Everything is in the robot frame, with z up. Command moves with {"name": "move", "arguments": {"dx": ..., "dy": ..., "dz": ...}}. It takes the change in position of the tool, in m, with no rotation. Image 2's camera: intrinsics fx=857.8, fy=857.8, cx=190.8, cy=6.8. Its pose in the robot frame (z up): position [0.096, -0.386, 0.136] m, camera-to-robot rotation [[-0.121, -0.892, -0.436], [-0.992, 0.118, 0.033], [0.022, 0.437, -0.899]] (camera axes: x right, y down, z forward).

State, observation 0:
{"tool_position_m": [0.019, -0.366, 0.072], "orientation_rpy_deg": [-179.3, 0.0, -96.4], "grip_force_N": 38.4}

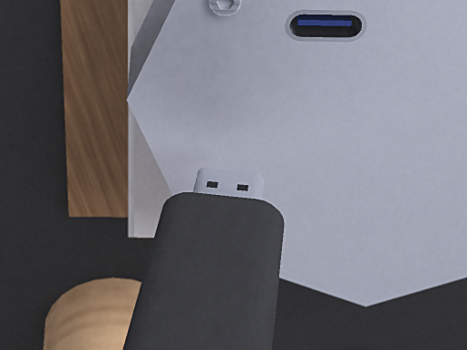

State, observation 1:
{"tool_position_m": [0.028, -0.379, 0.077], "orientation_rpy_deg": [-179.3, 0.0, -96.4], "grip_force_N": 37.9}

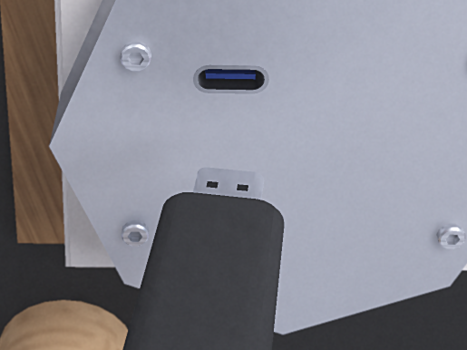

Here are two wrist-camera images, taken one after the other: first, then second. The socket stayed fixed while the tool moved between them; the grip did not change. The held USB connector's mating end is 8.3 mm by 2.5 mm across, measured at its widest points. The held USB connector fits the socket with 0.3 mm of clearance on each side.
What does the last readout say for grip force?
37.9 N

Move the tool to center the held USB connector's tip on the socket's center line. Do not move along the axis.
{"name": "move", "arguments": {"dx": 0.006, "dy": -0.001, "dz": 0.000}}
